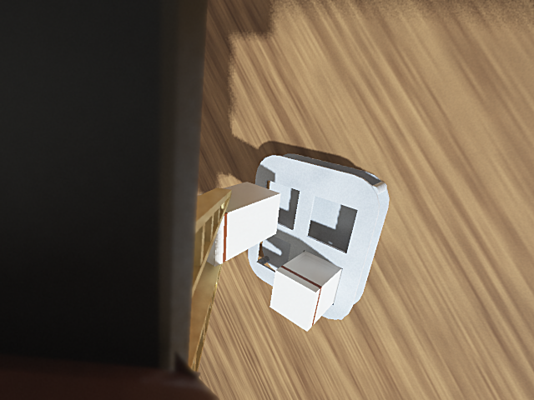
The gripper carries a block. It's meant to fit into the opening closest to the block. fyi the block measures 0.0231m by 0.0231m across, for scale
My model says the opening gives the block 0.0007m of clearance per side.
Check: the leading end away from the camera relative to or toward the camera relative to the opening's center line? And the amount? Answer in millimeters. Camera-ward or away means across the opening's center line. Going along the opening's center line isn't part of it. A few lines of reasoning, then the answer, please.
Leading end at (261, 207), opening at (279, 204)
Gap along the axis ≈ 16.0 mm
Pushed straight in, it lands at (278, 201)
Its miss has a component of 0.6 px toward the camera
Scale that way ≈ 1.32 px/mm
Offset = 0.6 / 1.32 = 0.5 mm
Answer: Toward, 0.5 mm
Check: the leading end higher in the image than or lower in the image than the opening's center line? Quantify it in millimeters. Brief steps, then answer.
Leading end at (261, 207), opening at (279, 204)
Gap along the axis ≈ 16.0 mm
Pushed straight in, it lands at (278, 201)
Its miss has a component of 3.1 px up in the image
Scale that way ≈ 1.69 px/mm
Offset = 3.1 / 1.69 = 1.8 mm
Answer: Higher, 1.8 mm
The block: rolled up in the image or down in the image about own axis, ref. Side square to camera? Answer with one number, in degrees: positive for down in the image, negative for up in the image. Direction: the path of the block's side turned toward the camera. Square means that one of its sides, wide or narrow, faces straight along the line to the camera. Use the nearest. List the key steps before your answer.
Across its leading end, its midline runs from (259, 226) to (263, 187)
Square to the camera, that would run from (269, 226) to (253, 187)
So it's rolled about 35° down in the image
Answer: 35
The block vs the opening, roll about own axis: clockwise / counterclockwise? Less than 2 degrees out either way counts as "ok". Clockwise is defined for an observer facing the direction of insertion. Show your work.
Across its leading end, its midline runs from (259, 226) to (263, 187)
Matched to the opening, that would run from (259, 226) to (263, 187)
So it's rolled about 0°
Answer: ok
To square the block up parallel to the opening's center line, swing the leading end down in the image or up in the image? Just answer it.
Down
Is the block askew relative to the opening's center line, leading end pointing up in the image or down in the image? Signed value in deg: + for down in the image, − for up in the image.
-3
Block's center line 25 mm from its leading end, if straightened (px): (227, 218)
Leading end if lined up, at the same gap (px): (261, 210)
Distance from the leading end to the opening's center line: 1.9 mm
